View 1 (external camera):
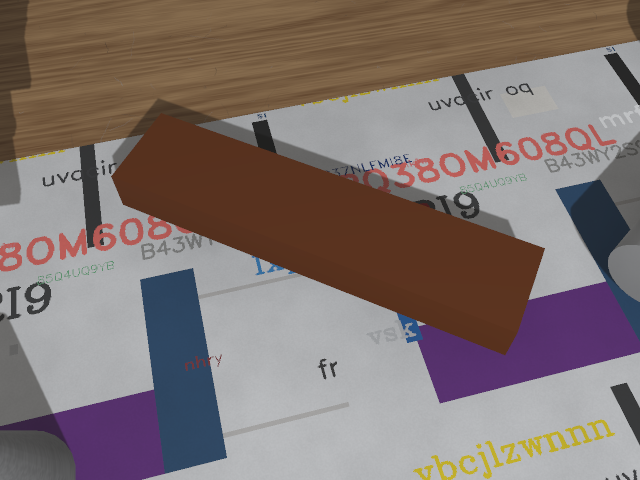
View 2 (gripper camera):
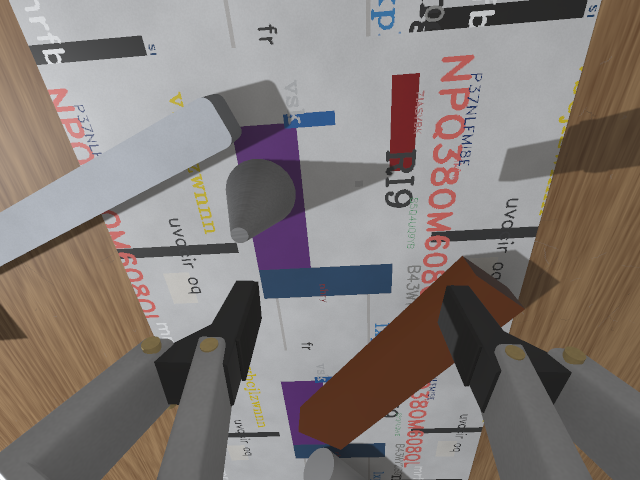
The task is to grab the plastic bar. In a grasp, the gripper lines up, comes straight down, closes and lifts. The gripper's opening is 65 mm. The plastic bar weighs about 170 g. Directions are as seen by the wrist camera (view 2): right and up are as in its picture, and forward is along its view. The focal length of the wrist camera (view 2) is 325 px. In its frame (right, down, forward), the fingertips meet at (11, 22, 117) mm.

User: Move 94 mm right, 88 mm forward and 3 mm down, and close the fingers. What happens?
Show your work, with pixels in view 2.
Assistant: Open fingertips: (434, 279) and (538, 281)
Their height above the table: 12 mm
Way in: clear.
The fingers overlap it by 10 mm from their tips.
They meet a corner or a slope.
That's too steep for friction to hold.
Answer: It slips out as the fingers close.

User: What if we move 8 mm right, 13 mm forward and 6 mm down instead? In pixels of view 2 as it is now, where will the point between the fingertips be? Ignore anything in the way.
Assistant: (368, 310)
